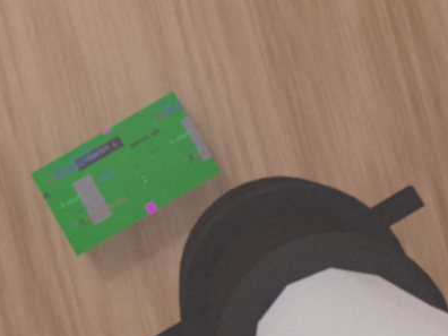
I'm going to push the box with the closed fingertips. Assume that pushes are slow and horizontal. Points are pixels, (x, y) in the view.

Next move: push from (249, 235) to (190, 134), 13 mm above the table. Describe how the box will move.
It slides, and turns counterclockwise by about 30° (seen from above).
